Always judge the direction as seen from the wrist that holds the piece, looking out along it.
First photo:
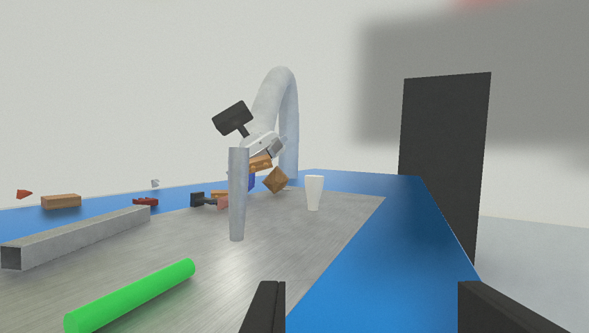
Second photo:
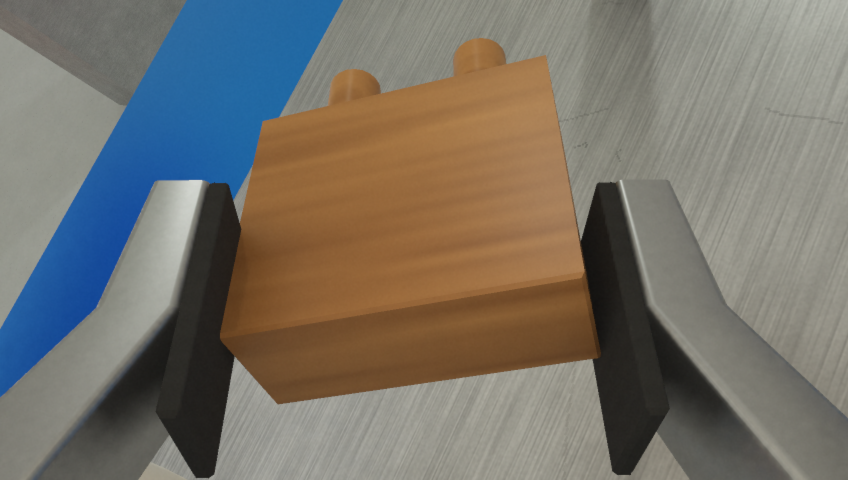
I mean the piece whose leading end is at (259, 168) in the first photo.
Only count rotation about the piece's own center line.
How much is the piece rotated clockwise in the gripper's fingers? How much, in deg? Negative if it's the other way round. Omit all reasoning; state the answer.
-16.6
